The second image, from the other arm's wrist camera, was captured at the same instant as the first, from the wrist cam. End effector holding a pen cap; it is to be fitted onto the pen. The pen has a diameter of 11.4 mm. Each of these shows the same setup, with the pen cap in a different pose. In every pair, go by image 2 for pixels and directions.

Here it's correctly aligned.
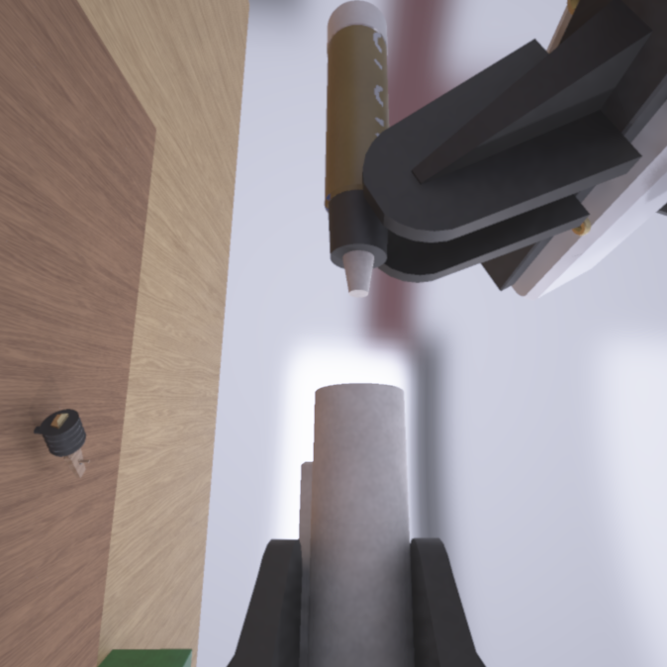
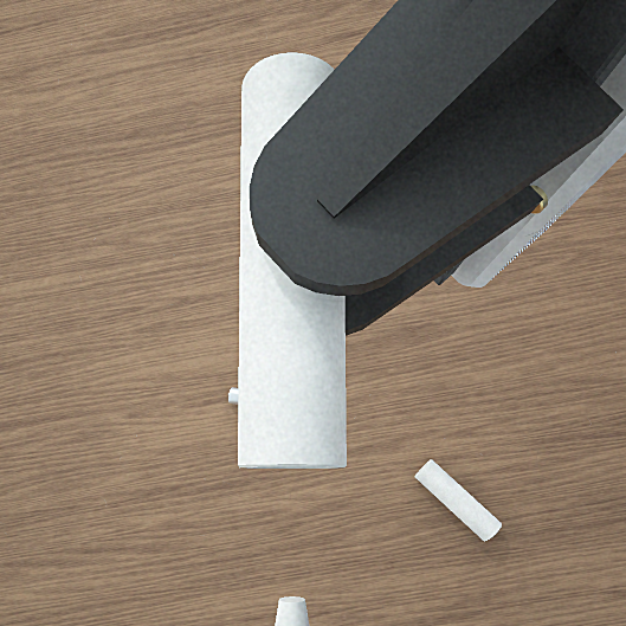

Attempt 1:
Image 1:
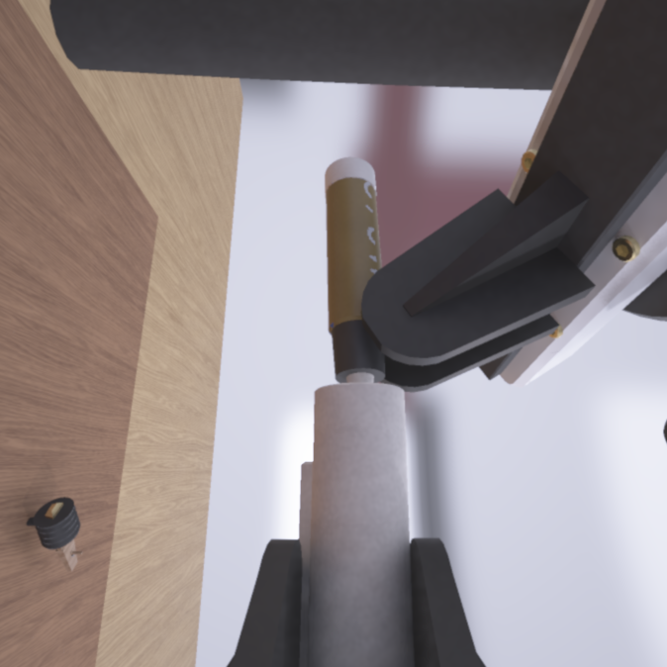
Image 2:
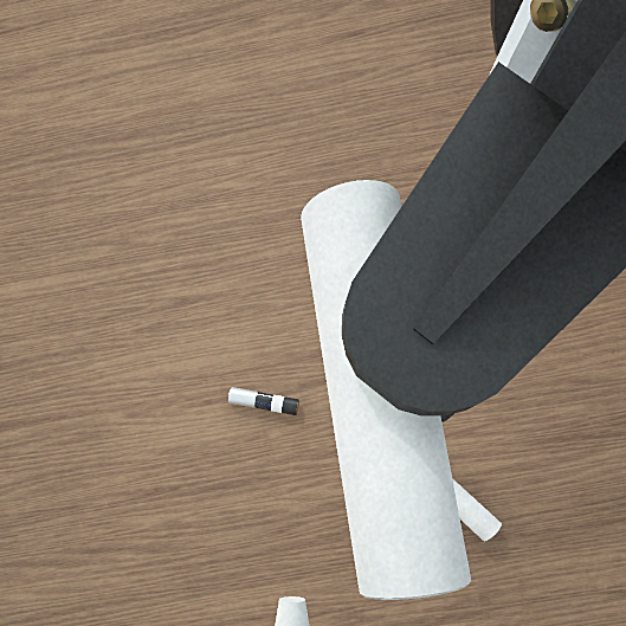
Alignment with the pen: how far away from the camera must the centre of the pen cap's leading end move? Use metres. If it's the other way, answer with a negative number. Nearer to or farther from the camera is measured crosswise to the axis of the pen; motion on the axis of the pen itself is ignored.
-0.0025
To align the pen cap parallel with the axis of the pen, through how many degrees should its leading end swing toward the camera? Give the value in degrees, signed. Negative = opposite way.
-1
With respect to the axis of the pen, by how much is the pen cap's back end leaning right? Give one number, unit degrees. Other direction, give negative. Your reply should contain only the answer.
-8
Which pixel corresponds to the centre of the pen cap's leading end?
x=414, y=587
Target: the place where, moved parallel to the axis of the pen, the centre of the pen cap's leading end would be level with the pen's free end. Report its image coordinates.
x=414, y=598
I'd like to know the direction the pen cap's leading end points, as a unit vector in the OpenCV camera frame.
[0.14, 0.98, -0.14]
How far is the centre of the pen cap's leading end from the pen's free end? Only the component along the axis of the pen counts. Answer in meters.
0.0014 m

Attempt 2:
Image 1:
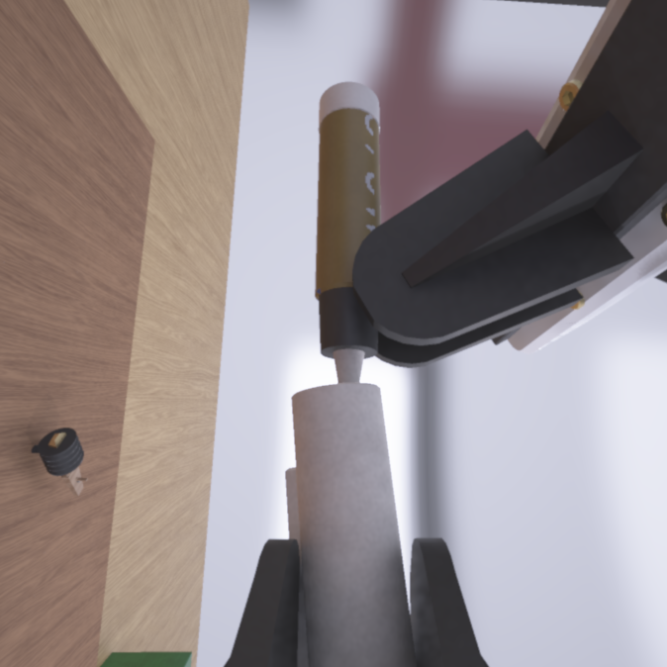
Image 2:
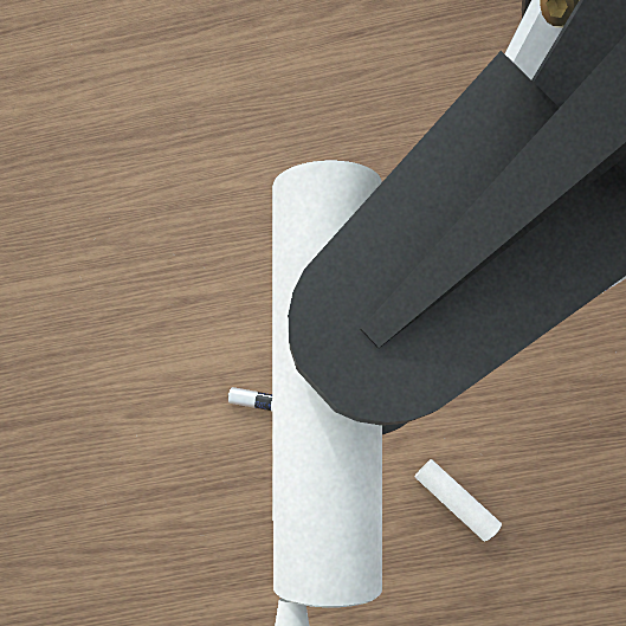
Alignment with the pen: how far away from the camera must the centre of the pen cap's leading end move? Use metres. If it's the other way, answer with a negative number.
-0.0021
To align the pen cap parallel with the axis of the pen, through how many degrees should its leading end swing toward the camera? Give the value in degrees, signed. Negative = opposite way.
+6
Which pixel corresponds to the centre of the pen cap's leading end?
x=327, y=589
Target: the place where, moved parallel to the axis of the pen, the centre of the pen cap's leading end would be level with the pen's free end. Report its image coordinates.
x=327, y=596
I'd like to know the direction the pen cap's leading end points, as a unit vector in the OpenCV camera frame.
[0.00, 1.00, 0.00]
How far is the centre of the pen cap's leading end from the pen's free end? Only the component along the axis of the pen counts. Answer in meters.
0.0009 m

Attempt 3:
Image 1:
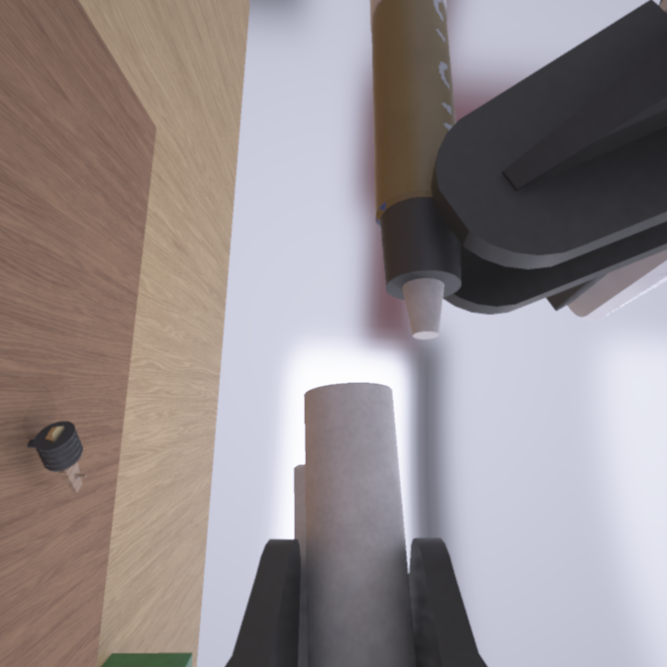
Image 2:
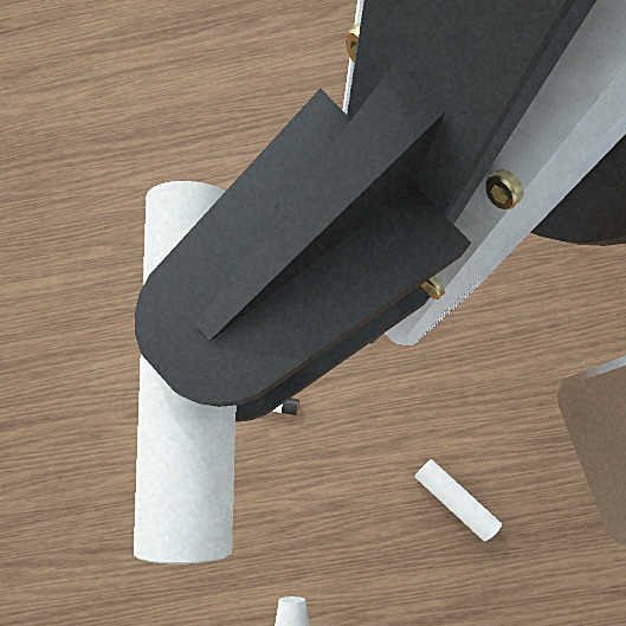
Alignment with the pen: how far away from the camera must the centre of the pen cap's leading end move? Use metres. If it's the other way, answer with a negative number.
-0.0122
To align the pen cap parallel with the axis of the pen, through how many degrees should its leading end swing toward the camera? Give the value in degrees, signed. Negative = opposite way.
+3
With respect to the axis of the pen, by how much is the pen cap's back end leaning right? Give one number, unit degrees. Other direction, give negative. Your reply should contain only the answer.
+1
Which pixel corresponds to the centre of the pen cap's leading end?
x=183, y=553
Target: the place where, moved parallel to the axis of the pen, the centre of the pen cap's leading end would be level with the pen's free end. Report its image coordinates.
x=183, y=583
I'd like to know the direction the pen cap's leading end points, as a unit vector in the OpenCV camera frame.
[-0.02, 1.00, -0.05]
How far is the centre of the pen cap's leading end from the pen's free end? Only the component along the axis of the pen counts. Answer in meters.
0.0044 m

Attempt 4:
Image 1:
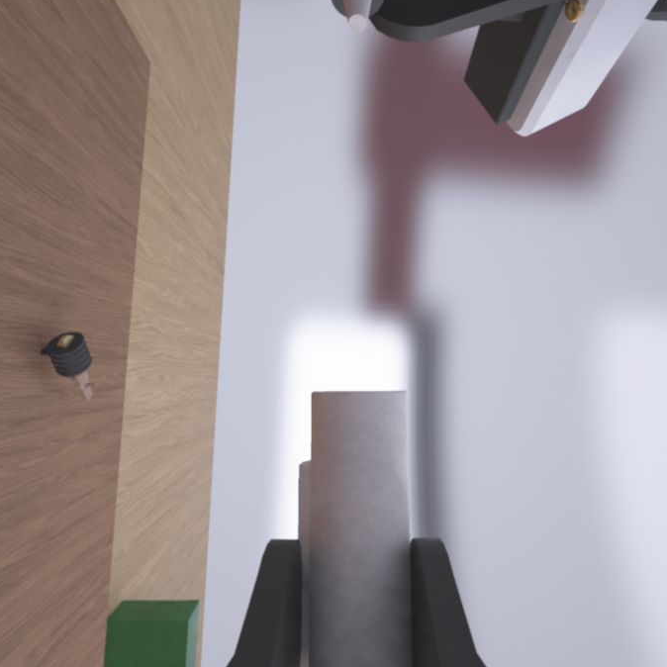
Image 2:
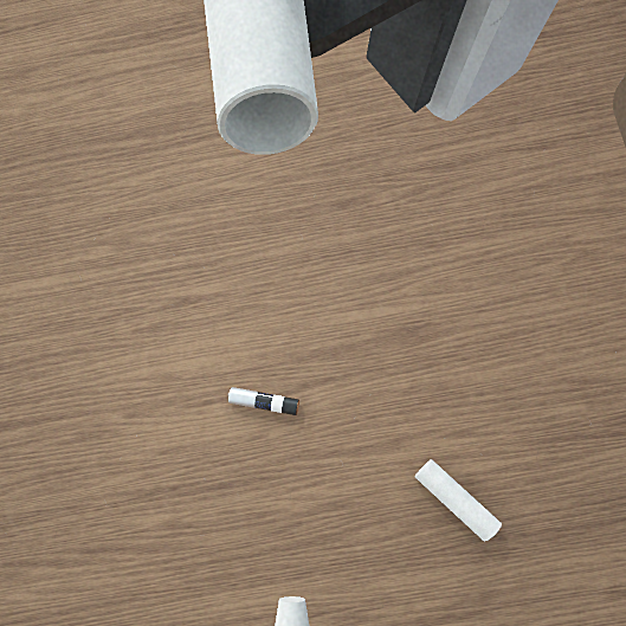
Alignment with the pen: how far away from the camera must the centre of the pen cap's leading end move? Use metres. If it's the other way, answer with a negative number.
-0.0002
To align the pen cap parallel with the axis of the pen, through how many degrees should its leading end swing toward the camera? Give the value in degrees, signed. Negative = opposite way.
0
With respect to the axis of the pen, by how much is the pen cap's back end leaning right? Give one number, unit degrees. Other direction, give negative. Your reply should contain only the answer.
-7
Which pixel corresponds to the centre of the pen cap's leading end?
x=268, y=124
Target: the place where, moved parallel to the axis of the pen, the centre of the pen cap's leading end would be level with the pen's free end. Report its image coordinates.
x=266, y=599
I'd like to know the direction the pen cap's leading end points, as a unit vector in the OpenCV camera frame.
[0.12, 0.99, -0.10]
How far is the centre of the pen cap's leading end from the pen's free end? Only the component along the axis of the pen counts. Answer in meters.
0.0667 m
